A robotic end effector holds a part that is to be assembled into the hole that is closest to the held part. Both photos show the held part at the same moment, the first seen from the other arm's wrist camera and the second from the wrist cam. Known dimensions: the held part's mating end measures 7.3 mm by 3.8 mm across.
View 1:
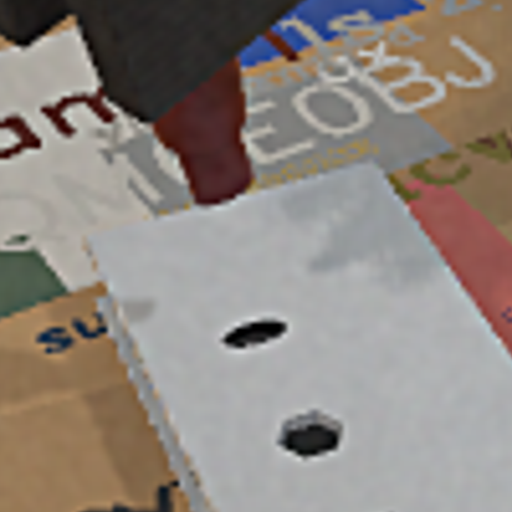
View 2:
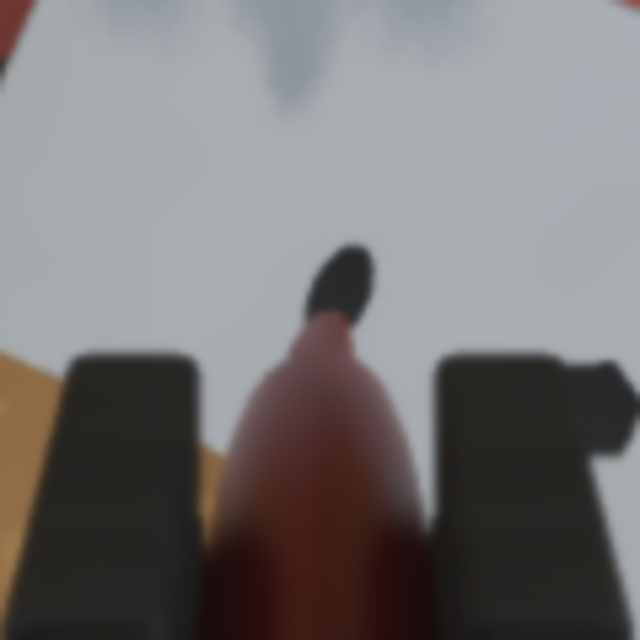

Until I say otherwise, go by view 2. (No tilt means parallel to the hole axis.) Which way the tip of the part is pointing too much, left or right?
It points too much to the left.
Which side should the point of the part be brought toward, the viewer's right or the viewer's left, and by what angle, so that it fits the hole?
The viewer's right, 3°
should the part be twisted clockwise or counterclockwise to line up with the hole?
clockwise
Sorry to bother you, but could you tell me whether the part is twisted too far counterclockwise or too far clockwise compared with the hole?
Counterclockwise
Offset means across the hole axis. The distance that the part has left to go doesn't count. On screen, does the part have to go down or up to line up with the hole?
Up
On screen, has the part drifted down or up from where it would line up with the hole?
Down
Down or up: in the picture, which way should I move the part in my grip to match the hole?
up
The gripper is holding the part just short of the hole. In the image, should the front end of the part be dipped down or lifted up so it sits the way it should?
down
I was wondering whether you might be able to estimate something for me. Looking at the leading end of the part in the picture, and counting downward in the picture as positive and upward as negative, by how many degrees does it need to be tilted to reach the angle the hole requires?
+12°
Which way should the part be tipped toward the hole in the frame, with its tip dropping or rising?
dropping
